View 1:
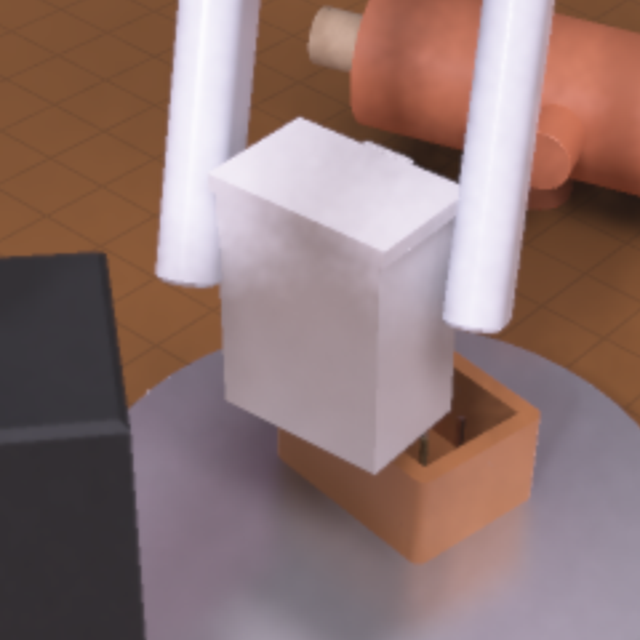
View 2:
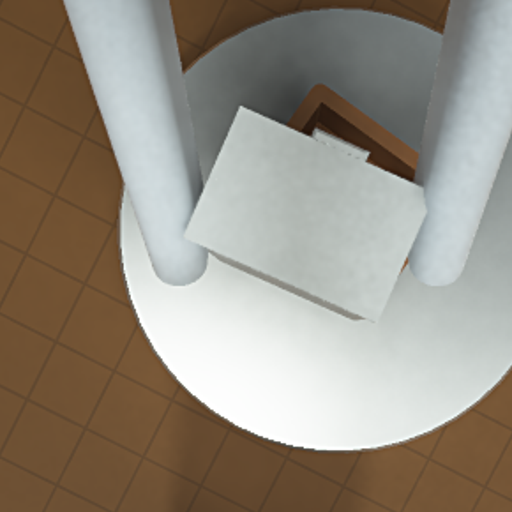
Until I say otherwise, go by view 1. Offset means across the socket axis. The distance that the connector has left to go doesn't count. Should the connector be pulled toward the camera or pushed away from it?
pushed
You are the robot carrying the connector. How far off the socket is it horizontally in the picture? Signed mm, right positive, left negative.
-8.1 mm
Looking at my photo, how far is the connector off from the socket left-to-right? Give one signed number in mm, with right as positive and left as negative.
-8.1 mm
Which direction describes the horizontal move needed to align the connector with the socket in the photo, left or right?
Right
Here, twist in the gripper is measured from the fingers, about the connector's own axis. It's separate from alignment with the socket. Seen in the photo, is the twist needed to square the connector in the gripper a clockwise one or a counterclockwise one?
It's a counterclockwise twist.
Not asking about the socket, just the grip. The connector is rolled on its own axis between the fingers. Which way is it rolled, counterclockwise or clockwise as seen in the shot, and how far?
Clockwise, 24°
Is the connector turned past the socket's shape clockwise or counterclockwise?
counterclockwise
